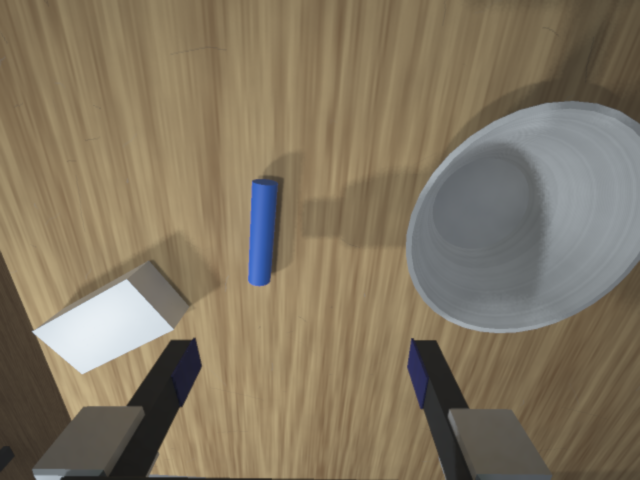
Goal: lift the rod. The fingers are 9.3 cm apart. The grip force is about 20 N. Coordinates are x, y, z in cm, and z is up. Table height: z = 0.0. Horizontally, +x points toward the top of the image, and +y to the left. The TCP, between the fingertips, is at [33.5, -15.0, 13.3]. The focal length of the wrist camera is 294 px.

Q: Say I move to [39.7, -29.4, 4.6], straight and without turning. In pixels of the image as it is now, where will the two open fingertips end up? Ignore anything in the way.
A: [465, 174] and [616, 173]

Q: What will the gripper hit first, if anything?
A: The bowl

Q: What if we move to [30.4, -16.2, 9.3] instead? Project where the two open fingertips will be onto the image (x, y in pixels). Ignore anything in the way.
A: [253, 341] and [405, 341]

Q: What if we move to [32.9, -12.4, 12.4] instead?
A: [156, 347] and [348, 347]

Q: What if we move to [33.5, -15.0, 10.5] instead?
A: [219, 312] and [394, 312]

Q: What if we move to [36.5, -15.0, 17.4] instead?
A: [123, 379] and [461, 381]

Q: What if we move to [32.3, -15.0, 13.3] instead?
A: [203, 372] and [405, 373]

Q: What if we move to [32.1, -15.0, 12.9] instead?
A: [207, 366] and [402, 367]

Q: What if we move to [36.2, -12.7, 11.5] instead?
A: [157, 277] and [355, 277]

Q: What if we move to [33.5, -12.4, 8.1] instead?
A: [191, 286] and [343, 286]
